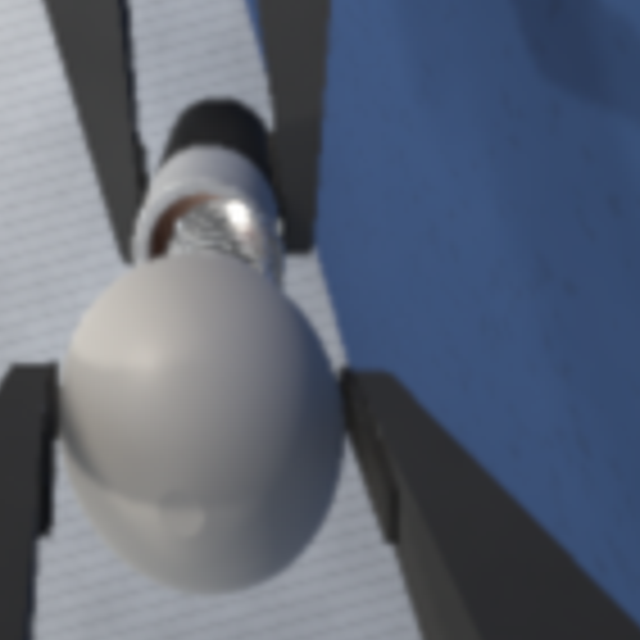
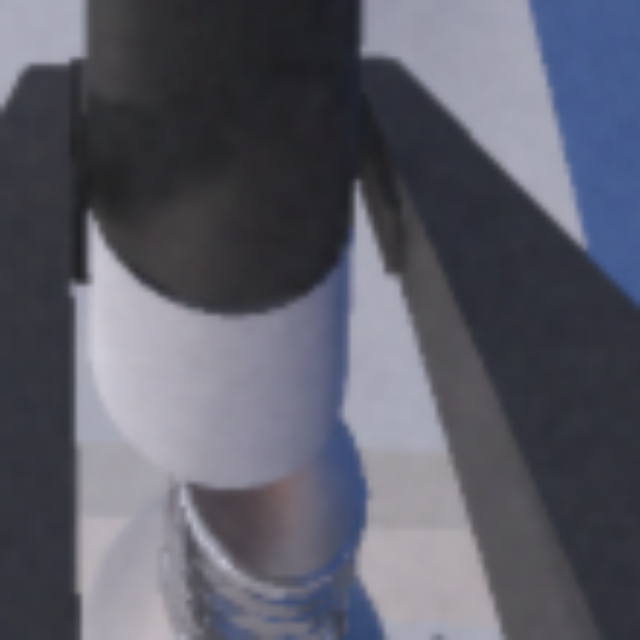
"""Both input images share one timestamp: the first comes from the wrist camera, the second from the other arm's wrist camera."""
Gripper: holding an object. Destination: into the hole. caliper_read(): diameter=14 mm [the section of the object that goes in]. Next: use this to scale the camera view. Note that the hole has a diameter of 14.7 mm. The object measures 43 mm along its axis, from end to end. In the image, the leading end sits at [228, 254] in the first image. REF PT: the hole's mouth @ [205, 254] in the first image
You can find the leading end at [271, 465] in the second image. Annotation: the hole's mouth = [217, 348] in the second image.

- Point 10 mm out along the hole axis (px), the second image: [216, 452]
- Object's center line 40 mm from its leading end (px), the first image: [185, 486]
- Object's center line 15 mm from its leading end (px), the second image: [251, 588]
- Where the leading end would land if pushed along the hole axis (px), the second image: [273, 383]
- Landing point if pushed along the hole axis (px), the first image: [230, 231]

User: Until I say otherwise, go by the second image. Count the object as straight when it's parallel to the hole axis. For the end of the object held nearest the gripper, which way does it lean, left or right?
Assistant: left

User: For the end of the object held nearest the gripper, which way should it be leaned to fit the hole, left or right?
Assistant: right

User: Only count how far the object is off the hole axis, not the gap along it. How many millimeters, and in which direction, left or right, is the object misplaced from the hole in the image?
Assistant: 3.9 mm, right

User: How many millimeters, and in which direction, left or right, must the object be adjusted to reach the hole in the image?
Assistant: 3.9 mm, left

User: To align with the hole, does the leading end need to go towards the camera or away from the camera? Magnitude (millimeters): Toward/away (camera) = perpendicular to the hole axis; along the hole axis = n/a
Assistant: Away, 1.9 mm
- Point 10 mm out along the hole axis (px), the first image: [200, 285]

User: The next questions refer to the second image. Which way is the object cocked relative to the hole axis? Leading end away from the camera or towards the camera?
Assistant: Towards

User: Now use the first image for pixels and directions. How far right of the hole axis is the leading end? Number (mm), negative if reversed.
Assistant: +2.8

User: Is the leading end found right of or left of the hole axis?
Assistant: Right
